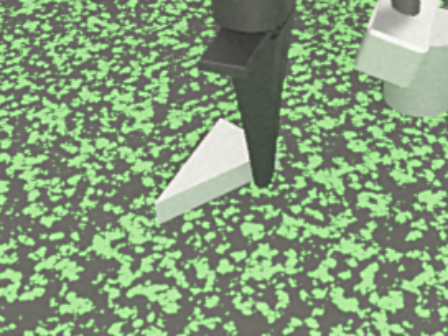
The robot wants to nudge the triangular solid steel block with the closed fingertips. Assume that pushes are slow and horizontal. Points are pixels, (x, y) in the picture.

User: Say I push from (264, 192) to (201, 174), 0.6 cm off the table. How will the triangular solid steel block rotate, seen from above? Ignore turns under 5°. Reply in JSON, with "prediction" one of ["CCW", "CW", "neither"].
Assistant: {"prediction": "CW"}
